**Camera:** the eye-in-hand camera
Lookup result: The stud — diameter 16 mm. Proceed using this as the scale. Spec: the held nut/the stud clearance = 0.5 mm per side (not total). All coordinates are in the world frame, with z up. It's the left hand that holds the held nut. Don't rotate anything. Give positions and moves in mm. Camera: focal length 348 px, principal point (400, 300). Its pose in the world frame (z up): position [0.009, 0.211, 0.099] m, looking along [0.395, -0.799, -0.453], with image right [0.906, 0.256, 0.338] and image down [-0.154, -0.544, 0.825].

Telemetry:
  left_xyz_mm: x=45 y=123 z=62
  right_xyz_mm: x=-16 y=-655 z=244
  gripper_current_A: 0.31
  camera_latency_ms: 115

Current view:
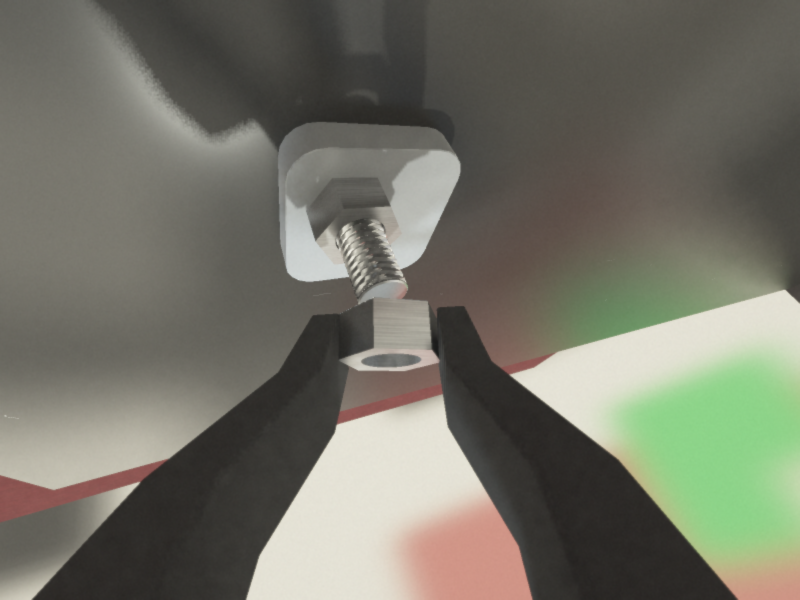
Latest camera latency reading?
115 ms

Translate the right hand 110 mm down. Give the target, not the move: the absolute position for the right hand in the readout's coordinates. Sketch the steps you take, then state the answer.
Now at x=-16 y=-655 z=244
Move by x=0 y=0 z=-110
x: -16 + 0 = -16
y: -655 + 0 = -655
z: 244 - 110 = 134
Answer: x=-16 y=-655 z=134

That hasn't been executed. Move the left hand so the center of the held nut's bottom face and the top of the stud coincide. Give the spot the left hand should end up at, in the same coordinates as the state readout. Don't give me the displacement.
x=44 y=126 z=57
